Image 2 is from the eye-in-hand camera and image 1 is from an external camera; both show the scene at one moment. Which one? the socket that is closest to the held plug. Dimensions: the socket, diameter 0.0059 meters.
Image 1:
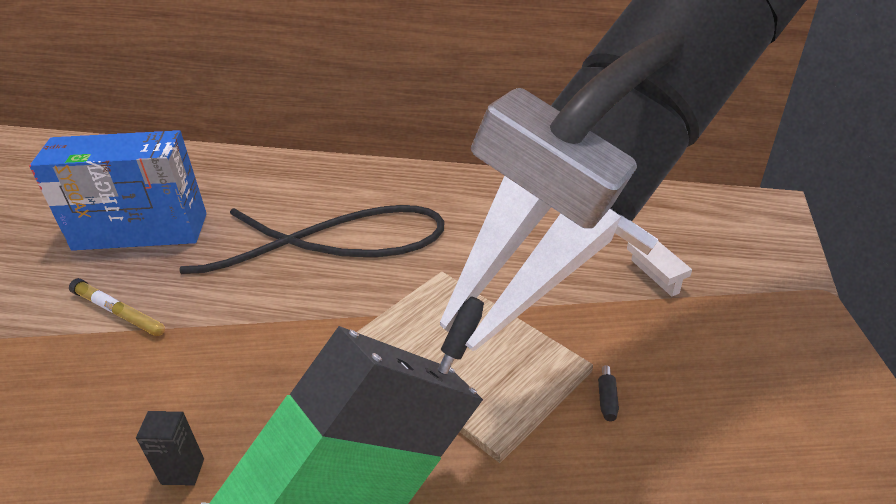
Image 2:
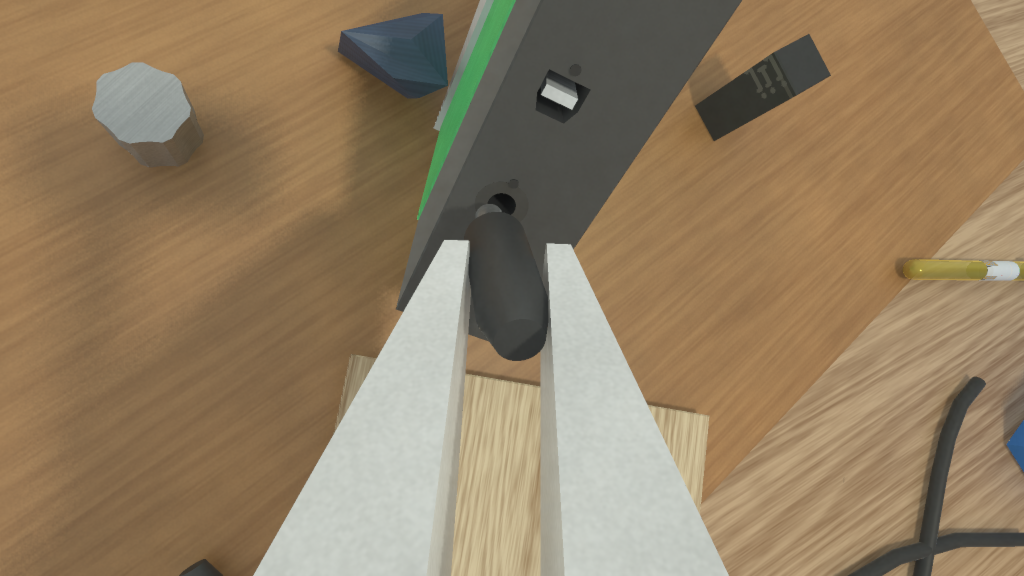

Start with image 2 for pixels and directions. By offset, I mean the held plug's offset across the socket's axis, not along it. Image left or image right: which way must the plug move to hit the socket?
Image right

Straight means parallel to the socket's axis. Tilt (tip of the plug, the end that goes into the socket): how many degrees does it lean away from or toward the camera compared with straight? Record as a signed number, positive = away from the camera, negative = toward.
8°

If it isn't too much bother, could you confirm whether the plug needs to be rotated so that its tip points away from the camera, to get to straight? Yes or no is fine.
No

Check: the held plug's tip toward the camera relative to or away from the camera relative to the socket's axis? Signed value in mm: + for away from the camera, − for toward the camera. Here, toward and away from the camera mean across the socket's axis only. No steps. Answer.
0

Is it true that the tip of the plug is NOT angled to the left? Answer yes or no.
no

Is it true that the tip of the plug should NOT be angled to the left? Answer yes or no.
yes
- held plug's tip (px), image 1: [441, 372]
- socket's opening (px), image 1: [434, 374]
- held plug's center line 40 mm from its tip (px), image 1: [475, 302]
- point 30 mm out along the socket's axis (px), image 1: [468, 326]
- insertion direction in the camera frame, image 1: [-0.59, 0.81, 0.05]
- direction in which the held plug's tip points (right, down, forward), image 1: [-0.43, 0.89, 0.14]
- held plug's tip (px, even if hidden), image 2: [488, 214]
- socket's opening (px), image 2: [501, 205]
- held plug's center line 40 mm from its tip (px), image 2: [518, 334]
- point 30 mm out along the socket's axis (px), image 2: [496, 301]
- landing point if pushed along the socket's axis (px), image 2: [489, 206]
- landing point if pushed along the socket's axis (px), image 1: [438, 377]

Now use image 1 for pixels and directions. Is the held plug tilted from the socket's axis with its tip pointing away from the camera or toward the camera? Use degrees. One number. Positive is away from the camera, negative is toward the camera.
6

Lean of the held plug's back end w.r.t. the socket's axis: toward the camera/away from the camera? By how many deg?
toward, 6°
